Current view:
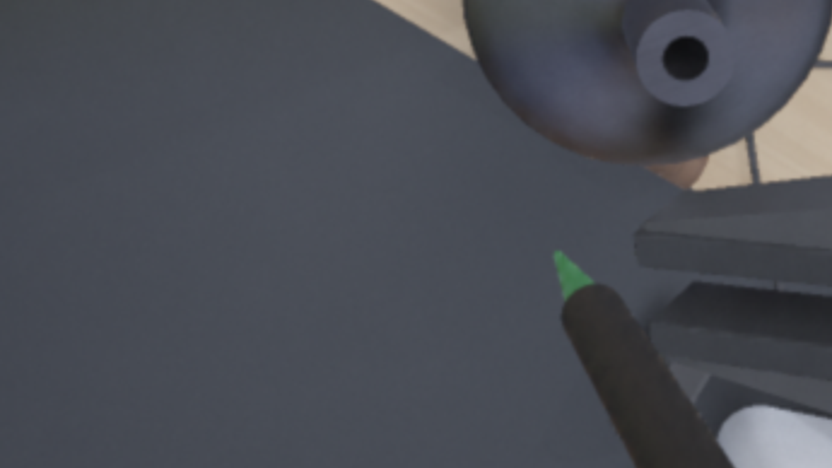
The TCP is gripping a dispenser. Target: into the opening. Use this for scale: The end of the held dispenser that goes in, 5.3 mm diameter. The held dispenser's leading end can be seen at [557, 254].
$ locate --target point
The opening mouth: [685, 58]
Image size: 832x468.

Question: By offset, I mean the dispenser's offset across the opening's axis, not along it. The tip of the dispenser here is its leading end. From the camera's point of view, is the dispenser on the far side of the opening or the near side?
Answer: The far side

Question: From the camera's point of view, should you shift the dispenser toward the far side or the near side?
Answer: The near side

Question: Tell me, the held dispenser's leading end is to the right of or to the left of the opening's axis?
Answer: Left

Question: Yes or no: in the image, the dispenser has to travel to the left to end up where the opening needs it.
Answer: No

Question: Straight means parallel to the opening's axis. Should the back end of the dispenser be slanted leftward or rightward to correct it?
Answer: It should be slanted leftward.

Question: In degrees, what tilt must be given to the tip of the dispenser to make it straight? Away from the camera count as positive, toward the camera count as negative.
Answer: -2°
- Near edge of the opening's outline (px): [680, 36]
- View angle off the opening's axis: 17°
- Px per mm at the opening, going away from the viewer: 7.6
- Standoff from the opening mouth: 3.4 mm
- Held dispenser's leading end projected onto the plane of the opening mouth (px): [556, 244]
